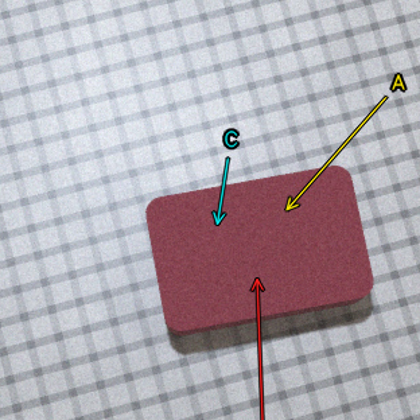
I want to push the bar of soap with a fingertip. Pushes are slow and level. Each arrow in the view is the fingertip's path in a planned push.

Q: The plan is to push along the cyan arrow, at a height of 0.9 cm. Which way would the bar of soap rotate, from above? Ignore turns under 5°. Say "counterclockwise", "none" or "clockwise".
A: counterclockwise
